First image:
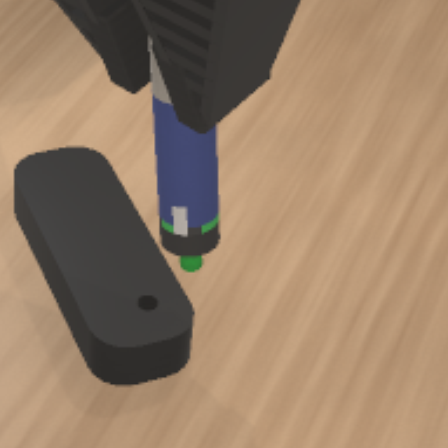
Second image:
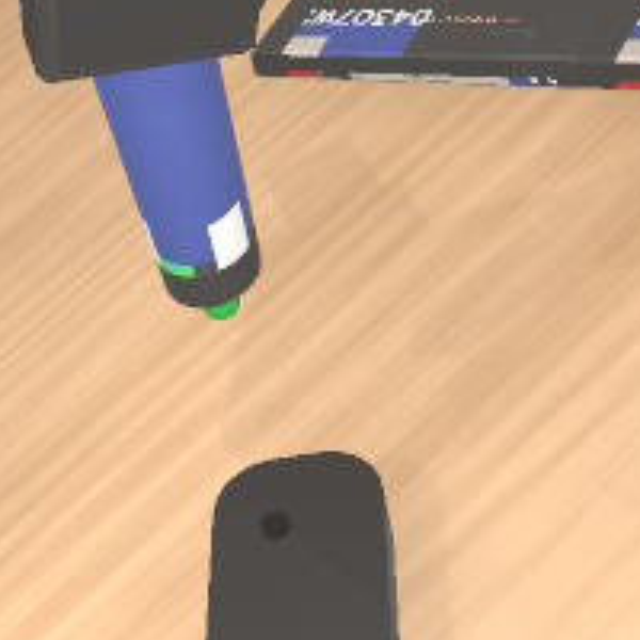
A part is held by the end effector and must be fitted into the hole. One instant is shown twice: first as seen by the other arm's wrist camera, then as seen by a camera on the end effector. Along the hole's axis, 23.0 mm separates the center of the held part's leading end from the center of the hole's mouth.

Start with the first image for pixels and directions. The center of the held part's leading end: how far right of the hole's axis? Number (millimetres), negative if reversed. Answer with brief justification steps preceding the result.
Tip at [191, 265], hole at [147, 302]
Gap along the axis ≈ 23.0 mm
Pushed straight in, it lands at [182, 353]
Its miss has a component of 39.2 px right
Scale that way ≈ 5.04 px/mm
Offset = 39.2 / 5.04 = 7.8 mm
Answer: +7.8
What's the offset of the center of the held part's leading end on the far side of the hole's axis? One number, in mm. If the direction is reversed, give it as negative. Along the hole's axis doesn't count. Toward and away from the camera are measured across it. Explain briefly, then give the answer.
The first image: tip at [191, 265], hole at [147, 302]
The second image: tip at [222, 306], hole at [275, 525]
Let g be the gap along the axis, d the offset away from the first image's camera, and s the offset to the right in the first image
s ≈ 7.8 mm
In the first image it looks 7.4 mm out along the axis: 0.72 g + 0.69 d - 0.01 s = 7.4
In the second image it looks 25.8 mm out along the axis: 0.6 g - 0.58 d + 0.54 s = 25.8
Solving: g = 23.1 mm, d = -13.3 mm
Answer: -13.3
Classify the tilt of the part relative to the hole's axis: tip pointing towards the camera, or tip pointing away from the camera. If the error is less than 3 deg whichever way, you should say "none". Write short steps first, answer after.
Tip at [191, 265]
20 mm back along its center line: [187, 176]
If it were straight, that would be at [199, 181]
The difference has a component of 4.5 px away from the camera
At about 3.5 px/mm, that's 4.5 / 3.5 = 1.3 mm
Its back end leans asin(1.3 / 20) = 4° that way, so its tip points towards the camera
Answer: towards
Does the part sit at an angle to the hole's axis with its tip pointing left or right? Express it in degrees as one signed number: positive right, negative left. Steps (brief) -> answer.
Tip at [191, 265]
20 mm back along its center line: [187, 176]
If it were straight, that would be at [199, 181]
The difference has a component of 12.4 px left
At about 5.61 px/mm, that's 12.4 / 5.61 = 2.2 mm
Its back end leans asin(2.2 / 20) = 6° that way, so its tip points right
Answer: +6
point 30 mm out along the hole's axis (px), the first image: [156, 187]
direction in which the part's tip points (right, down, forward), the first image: [0.02, 0.85, 0.53]
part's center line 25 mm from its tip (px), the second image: [171, 125]
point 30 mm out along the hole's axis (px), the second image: [211, 359]
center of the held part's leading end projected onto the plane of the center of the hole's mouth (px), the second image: [266, 433]
